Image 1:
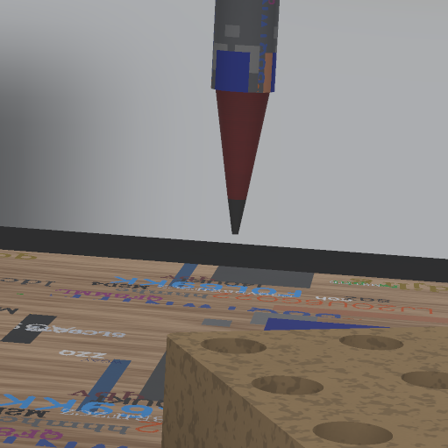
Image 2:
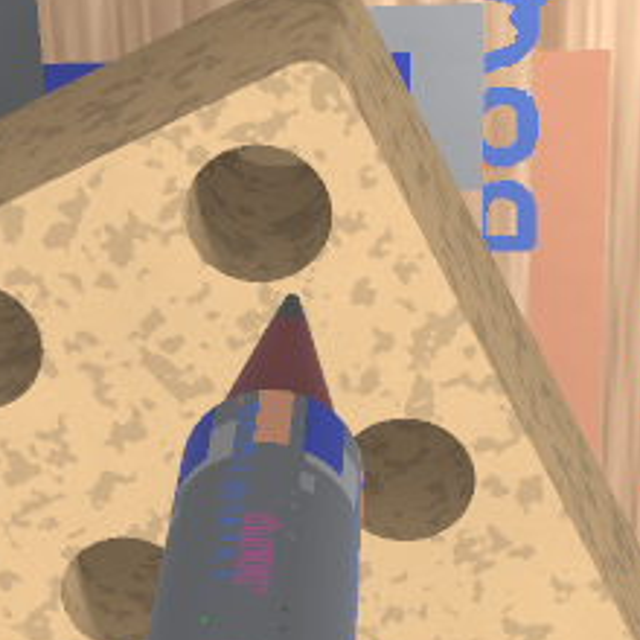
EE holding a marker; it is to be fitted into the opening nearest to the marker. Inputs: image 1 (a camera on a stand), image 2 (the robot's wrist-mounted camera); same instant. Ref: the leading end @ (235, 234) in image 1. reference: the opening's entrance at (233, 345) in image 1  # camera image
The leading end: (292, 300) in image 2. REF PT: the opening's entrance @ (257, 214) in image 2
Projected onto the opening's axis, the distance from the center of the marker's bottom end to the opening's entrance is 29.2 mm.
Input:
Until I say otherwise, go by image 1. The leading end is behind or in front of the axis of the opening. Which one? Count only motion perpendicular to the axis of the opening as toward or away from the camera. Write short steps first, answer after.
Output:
Image 1: leading end at (235, 234), opening at (233, 345)
Image 2: leading end at (292, 300), opening at (257, 214)
Let g be the gap along the axis, d the offset away from image 1's camera, and s the offset to the right in image 1
s ≈ -1.3 mm
In image 1 it looks 29.8 mm out along the axis: 0.97 g + 0.23 d = 29.8
In image 2 it looks 5.1 mm across the axis (right is positive): 0.96 d + 0.28 s = 5.1
Solving: g = 29.4 mm, d = 5.7 mm
Final answer: behind
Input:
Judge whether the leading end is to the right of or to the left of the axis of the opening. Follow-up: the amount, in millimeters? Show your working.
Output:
Leading end at (235, 234), opening at (233, 345)
Gap along the axis ≈ 29.2 mm
Pushed straight in, it lands at (228, 340)
Its miss has a component of 4.8 px to the left
Scale that way ≈ 3.72 px/mm
Offset = 4.8 / 3.72 = 1.3 mm
Final answer: left, 1.3 mm
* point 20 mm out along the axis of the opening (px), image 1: (237, 272)
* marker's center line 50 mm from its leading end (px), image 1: (245, 46)
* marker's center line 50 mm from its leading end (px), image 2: (264, 532)
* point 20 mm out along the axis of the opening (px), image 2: (247, 282)
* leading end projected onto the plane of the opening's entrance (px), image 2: (303, 199)
